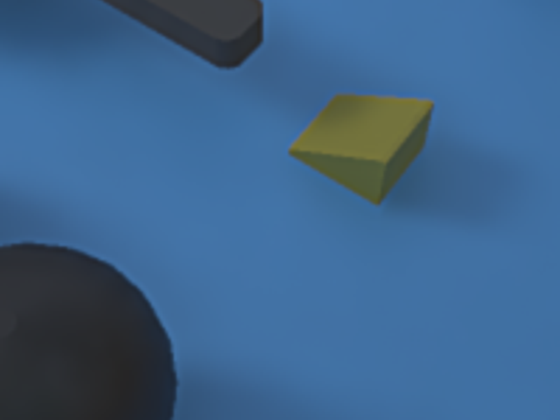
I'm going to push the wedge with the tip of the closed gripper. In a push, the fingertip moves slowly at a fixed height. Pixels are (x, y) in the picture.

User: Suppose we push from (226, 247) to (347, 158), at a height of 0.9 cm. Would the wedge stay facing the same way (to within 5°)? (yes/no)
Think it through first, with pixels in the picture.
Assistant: In the picture, it goes mostly right.
The center of mass is at (370, 142).
The push's line passes through the center of mass.
Pushing right, through the center of mass, slides it with almost no turn.
Answer: yes
